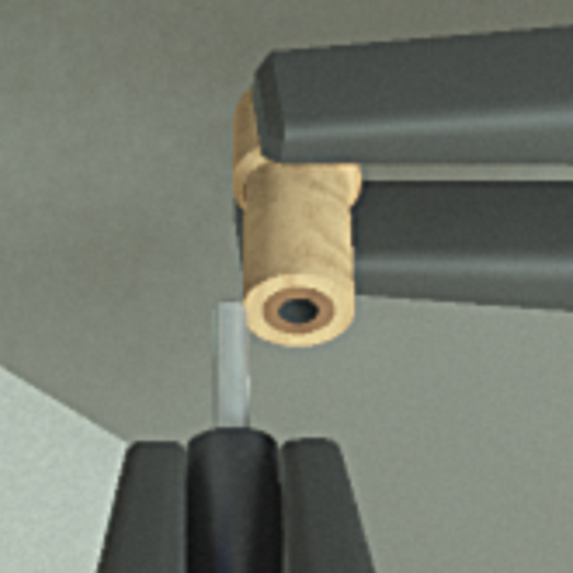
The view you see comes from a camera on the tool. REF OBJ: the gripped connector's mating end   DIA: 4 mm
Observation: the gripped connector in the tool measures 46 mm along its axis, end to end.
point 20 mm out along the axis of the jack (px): [301, 456]
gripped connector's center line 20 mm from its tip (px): [232, 464]
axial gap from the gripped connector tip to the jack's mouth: 0.0003 m
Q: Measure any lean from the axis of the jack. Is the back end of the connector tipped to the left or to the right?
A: right
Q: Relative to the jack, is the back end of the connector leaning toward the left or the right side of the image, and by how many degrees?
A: Toward the right side, 2 degrees
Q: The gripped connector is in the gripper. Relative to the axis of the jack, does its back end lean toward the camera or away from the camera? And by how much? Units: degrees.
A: away, 8°
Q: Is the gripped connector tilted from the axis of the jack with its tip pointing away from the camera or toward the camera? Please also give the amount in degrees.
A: toward, 8°
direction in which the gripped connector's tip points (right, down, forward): [0.01, -0.86, 0.51]
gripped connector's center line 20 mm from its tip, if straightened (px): [226, 451]
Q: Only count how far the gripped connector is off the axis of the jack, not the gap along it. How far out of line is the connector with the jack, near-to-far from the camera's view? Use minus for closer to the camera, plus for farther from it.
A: -1.1 mm
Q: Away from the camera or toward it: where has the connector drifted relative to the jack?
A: Toward it
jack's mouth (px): [298, 311]
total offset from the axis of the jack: 0.0079 m
